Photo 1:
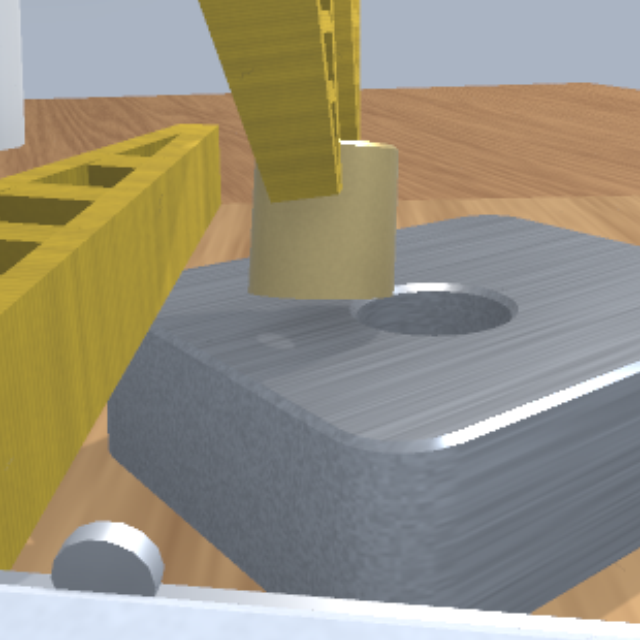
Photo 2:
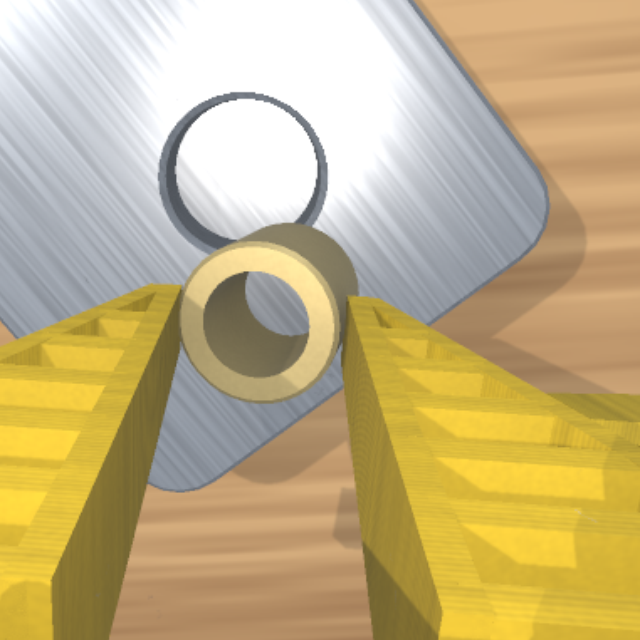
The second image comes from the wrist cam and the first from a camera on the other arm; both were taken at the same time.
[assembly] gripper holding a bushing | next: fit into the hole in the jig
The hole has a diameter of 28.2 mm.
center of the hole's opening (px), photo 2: (242, 178)
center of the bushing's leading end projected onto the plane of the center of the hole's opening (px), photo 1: (321, 323)

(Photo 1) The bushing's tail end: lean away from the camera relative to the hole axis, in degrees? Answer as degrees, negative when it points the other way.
12

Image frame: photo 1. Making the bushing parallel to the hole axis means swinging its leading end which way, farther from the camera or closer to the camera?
farther

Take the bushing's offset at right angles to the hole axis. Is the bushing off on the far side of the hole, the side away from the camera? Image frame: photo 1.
No

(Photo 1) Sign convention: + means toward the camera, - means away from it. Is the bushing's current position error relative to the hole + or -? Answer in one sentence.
The error is +.
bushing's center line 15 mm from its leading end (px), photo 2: (270, 309)
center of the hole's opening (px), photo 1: (434, 307)
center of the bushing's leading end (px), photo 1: (321, 293)
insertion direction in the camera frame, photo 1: [-0.01, 0.99, 0.11]
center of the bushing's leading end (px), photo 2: (289, 291)
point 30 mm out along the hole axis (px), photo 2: (234, 197)
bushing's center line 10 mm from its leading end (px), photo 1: (324, 234)
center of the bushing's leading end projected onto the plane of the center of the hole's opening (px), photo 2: (288, 284)

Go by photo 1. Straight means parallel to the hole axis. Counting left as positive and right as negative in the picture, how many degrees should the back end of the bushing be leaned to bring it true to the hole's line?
2°

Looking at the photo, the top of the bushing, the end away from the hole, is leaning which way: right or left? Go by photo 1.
right

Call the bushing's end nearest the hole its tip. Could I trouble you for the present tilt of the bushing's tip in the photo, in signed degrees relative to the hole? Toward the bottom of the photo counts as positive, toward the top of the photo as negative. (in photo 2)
+2°

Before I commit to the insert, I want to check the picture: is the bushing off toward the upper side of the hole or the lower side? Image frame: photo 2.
It's off toward the lower side in the picture.

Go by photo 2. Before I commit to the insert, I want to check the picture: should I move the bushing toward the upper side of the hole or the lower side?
Move it toward the upper side in the picture.

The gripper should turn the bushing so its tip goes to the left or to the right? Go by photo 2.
So the tip goes to the left.
